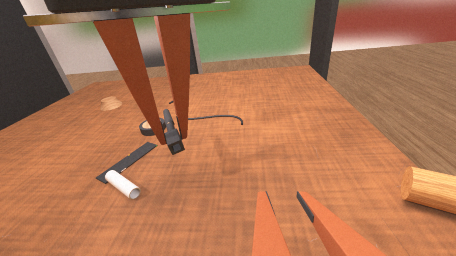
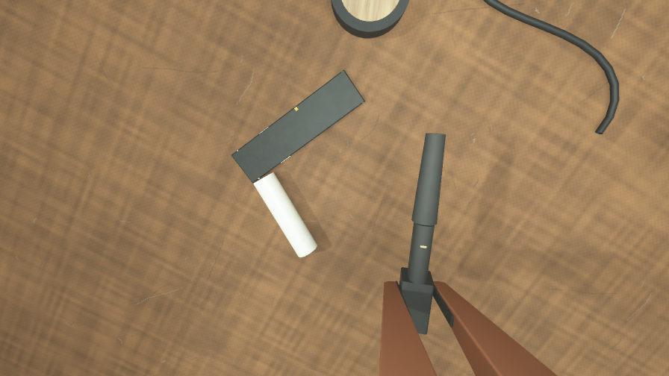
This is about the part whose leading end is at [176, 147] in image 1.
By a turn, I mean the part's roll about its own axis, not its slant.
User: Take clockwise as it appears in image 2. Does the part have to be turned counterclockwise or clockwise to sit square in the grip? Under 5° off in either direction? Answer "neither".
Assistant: counterclockwise
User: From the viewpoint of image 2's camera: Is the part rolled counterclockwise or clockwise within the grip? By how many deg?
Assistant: 10.2° clockwise
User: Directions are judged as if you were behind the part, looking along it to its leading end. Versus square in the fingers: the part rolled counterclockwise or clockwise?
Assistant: clockwise
